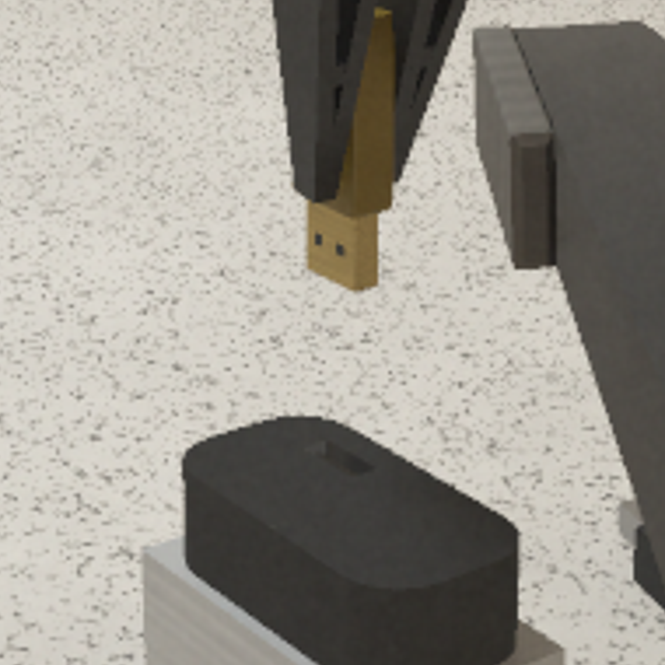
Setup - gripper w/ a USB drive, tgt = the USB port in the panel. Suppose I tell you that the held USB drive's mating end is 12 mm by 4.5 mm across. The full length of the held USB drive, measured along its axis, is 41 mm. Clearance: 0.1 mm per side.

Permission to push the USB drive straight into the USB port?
Yes. It's lined up and straight, so slide it straight in.
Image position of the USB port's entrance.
[340, 458]
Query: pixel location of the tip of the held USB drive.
[341, 277]
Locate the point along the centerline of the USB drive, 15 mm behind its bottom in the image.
[342, 181]
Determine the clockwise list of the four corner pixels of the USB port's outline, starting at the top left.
[303, 448], [328, 440], [377, 468], [351, 477]
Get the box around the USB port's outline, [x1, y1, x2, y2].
[303, 440, 377, 477]
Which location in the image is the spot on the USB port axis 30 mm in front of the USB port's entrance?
[340, 273]
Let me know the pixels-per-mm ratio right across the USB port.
6.6
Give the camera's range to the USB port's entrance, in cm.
33.9 cm
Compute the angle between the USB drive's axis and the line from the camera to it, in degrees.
69°
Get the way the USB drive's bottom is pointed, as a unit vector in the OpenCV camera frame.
[0.00, 0.94, 0.33]
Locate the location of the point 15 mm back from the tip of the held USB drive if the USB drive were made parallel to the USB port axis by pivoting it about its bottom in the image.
[341, 181]
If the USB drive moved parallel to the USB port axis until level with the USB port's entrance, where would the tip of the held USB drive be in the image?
[340, 458]
